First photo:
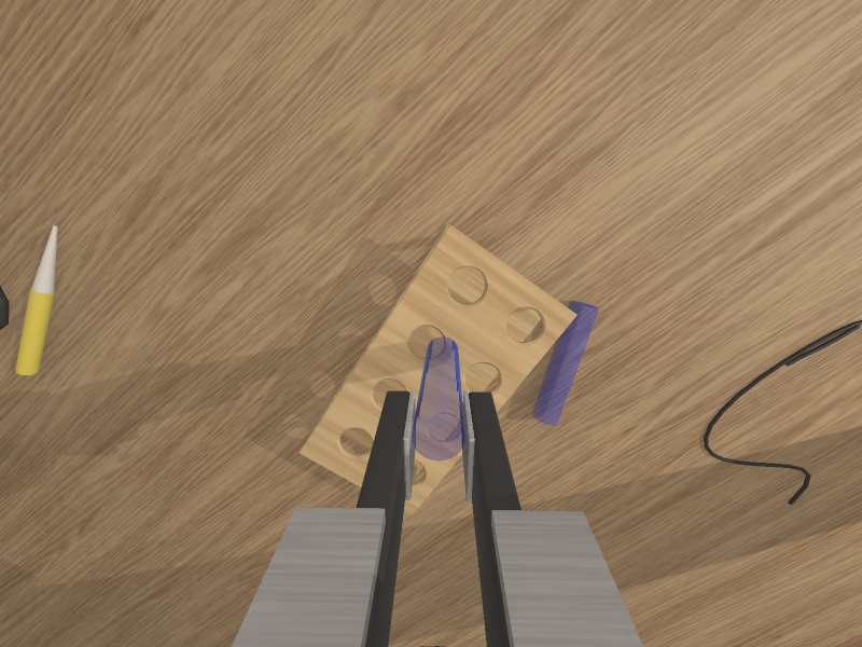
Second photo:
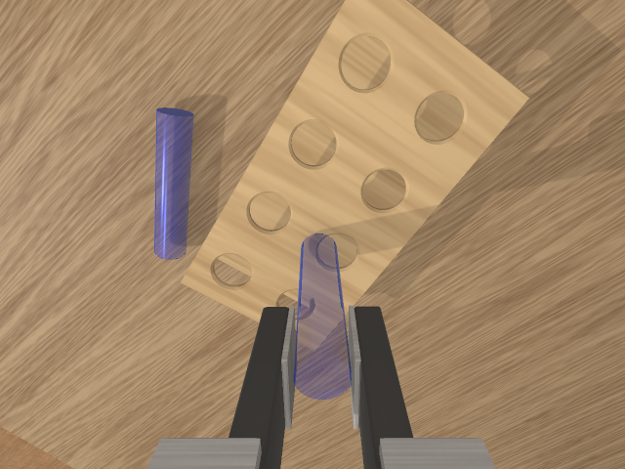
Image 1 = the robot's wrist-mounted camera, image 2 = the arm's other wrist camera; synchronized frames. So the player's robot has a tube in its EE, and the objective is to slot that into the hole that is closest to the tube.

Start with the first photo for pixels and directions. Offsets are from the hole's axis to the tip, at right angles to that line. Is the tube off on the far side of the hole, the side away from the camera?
Yes
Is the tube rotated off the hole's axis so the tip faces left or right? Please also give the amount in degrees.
2° right
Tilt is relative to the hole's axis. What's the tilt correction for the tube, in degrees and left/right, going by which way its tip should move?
2° left
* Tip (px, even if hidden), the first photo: (442, 351)
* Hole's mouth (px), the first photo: (426, 343)
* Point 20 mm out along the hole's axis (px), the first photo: (424, 357)
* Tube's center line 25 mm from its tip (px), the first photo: (441, 370)
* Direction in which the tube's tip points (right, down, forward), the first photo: [0.04, -0.27, 0.96]
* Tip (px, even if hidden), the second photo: (318, 248)
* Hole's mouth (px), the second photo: (337, 253)
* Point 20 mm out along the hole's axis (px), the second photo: (338, 275)
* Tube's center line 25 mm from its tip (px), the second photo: (319, 277)
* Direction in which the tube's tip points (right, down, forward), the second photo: [-0.01, -0.44, 0.90]
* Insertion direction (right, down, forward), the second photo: [0.02, -0.43, 0.90]
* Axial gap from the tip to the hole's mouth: 1.6 mm
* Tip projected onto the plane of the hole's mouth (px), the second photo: (318, 246)
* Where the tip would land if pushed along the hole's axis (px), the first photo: (442, 349)
